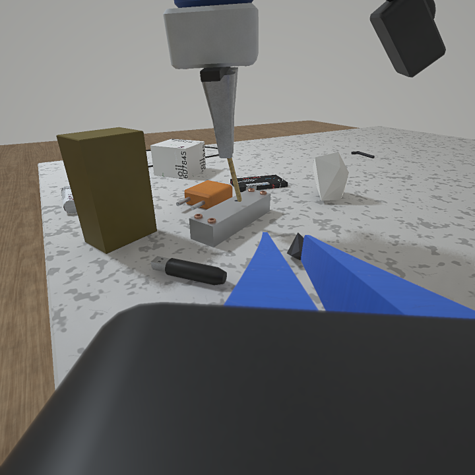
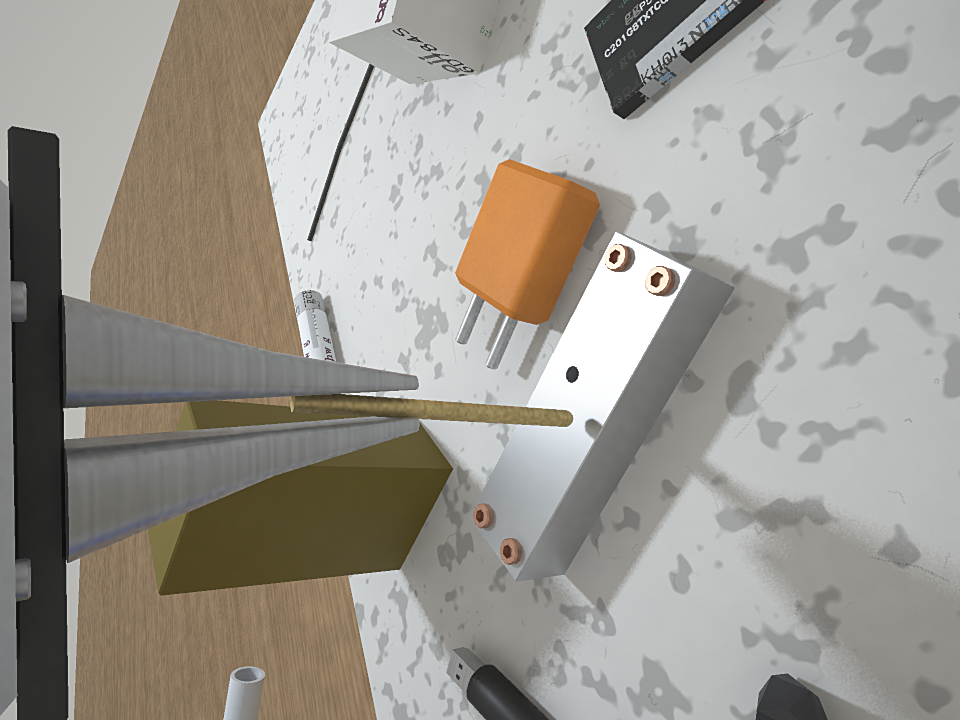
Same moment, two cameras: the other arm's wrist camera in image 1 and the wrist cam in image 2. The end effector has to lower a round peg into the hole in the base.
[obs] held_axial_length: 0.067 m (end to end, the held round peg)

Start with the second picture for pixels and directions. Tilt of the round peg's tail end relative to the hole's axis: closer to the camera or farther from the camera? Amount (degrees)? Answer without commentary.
Farther, 13°

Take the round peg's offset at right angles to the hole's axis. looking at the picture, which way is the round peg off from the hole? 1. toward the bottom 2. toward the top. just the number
1

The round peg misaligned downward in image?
Yes

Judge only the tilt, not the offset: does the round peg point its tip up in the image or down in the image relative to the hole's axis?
Up

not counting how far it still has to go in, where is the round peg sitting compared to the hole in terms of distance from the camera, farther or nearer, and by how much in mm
nearer, 5 mm

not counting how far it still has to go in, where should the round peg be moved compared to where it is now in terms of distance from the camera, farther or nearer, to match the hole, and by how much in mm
farther, 5 mm

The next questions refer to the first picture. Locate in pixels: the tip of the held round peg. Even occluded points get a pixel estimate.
(240,201)

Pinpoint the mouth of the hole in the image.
(236,200)

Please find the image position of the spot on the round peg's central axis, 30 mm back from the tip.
(232,169)

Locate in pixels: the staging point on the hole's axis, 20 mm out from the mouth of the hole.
(236,179)

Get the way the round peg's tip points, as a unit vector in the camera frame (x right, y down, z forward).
[0.23, 0.85, 0.47]

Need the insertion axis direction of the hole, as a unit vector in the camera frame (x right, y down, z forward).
[-0.01, 0.88, 0.47]

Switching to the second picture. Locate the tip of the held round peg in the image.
(571,418)

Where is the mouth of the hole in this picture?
(572,374)

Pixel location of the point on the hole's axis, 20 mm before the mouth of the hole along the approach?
(516,364)

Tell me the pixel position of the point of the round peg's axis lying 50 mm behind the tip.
(375,406)

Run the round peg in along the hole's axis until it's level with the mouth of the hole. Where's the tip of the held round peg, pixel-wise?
(580,419)

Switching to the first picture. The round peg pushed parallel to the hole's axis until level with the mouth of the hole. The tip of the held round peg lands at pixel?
(240,205)

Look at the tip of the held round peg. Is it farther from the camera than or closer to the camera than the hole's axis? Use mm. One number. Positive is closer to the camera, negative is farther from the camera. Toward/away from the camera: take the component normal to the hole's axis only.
+12

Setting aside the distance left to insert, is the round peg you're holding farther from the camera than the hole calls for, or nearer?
Nearer
